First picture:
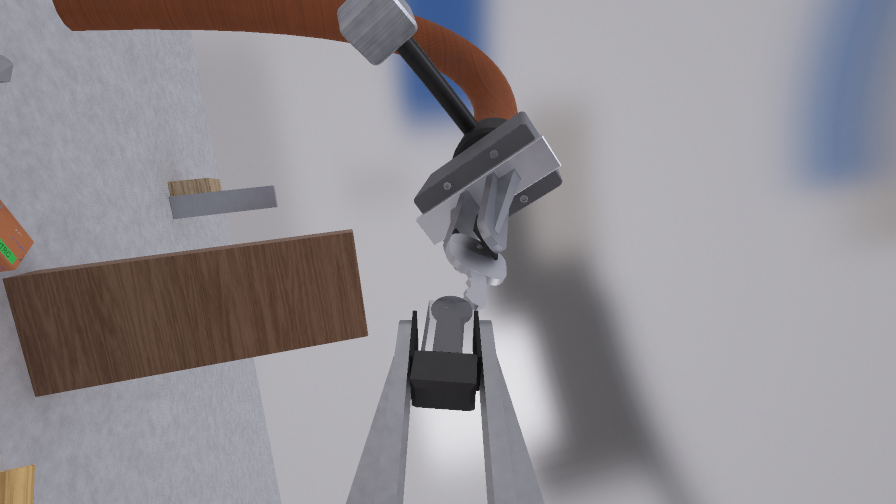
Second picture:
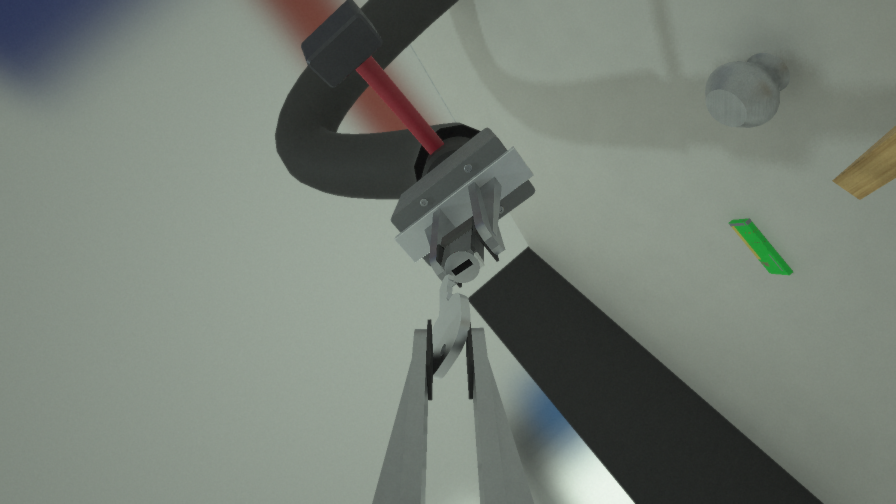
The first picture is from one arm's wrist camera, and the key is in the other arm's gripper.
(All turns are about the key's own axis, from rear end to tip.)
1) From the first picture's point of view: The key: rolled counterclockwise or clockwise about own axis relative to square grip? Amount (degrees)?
counterclockwise, 27.4°
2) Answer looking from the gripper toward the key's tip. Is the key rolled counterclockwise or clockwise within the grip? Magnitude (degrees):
clockwise, 27.4°
